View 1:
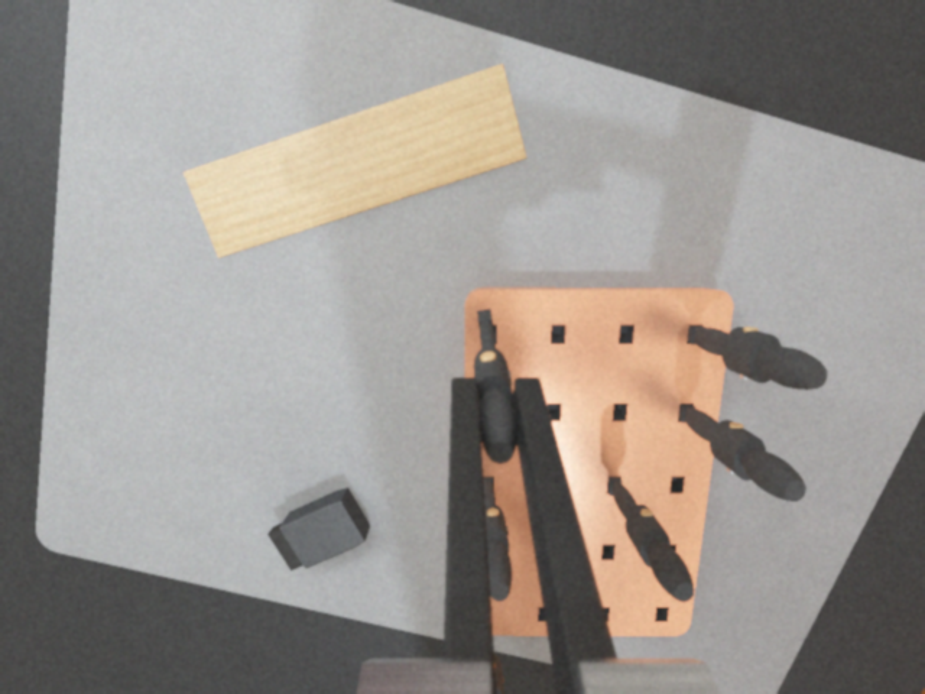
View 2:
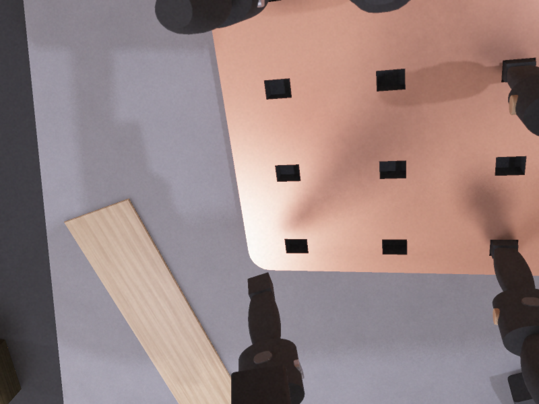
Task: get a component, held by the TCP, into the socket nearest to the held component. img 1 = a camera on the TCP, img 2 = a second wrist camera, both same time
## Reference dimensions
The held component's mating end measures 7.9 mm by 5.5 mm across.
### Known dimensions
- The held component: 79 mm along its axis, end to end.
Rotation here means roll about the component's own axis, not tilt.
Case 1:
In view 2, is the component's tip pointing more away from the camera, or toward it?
away

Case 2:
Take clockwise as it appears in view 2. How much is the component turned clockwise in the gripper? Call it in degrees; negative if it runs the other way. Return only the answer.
-11

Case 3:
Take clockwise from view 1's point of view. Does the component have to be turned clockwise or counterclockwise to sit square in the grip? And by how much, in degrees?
11 degrees clockwise
